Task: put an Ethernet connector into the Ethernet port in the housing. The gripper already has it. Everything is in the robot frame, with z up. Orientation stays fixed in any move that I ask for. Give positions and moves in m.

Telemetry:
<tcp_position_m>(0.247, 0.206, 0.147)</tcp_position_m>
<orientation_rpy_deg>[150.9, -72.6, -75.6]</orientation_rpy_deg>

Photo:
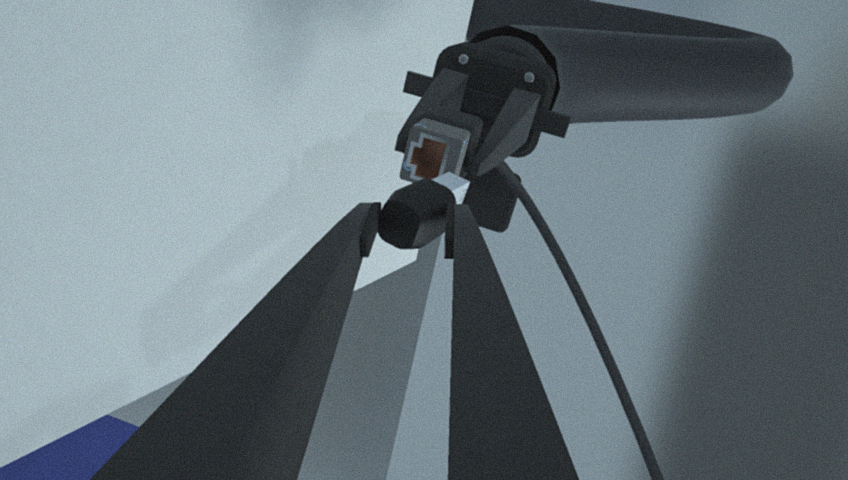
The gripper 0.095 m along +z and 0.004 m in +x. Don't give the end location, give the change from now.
(0.004, 0.000, 0.095)
